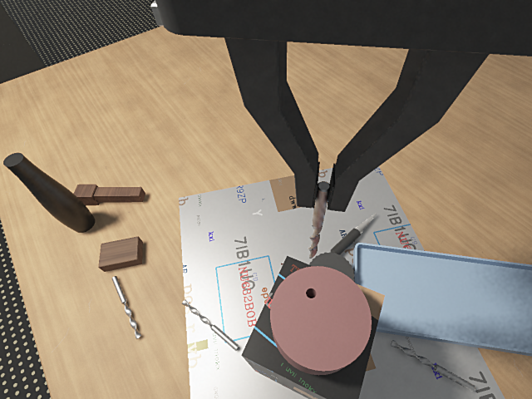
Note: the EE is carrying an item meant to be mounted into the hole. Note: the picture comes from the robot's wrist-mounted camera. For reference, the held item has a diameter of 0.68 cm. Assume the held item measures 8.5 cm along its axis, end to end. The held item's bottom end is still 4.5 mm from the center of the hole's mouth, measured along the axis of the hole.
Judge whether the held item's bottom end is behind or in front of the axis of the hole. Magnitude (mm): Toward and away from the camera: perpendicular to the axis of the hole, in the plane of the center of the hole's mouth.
26 mm behind
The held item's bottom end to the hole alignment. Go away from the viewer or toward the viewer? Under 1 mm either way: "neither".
Toward
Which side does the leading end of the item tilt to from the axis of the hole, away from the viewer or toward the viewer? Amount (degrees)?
0°
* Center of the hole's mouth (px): (311, 293)
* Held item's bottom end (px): (311, 254)
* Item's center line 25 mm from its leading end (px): (314, 239)
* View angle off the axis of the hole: 18°
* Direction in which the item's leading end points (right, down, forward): [0.02, 0.55, 0.83]
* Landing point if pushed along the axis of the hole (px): (311, 257)
